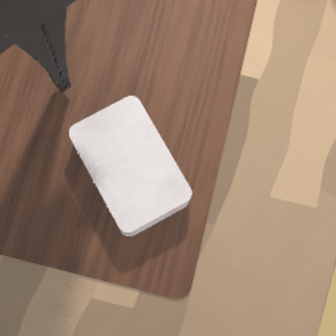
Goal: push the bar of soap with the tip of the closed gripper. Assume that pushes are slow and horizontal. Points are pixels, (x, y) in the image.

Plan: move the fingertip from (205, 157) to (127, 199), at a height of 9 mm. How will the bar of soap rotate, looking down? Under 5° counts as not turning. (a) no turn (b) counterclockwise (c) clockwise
c

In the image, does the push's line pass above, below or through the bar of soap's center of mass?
Below it

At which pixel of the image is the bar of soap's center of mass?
(130, 166)

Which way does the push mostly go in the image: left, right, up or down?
left
